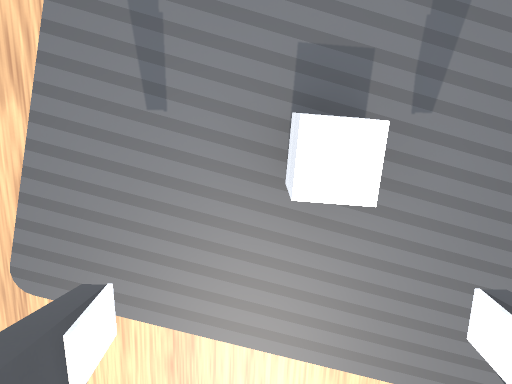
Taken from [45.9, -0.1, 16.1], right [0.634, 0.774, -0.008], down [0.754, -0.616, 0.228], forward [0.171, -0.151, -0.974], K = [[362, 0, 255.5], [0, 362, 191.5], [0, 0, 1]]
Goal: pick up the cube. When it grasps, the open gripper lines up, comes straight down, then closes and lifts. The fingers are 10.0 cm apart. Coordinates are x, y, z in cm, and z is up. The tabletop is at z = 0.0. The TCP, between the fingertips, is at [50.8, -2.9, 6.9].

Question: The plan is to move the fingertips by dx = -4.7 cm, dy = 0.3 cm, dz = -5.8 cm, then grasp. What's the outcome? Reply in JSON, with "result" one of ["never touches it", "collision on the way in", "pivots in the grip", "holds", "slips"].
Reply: {"result": "collision on the way in"}

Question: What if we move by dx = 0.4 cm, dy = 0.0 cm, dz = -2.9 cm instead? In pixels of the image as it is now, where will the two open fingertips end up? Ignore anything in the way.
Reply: [152, 272] and [430, 276]

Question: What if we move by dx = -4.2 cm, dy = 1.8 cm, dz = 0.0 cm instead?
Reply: [50, 153] and [442, 157]

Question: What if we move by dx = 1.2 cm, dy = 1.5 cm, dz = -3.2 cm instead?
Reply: [201, 262] and [472, 265]

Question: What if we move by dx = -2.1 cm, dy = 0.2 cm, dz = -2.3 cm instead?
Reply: [101, 223] and [400, 226]

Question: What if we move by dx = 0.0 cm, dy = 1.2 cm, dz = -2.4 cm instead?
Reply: [166, 251] and [459, 255]

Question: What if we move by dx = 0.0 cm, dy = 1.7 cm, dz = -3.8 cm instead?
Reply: [185, 229] and [450, 232]

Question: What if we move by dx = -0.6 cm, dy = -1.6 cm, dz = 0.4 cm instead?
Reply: [53, 334] and [416, 339]

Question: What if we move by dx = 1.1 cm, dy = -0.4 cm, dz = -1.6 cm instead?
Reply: [149, 313] and [451, 317]
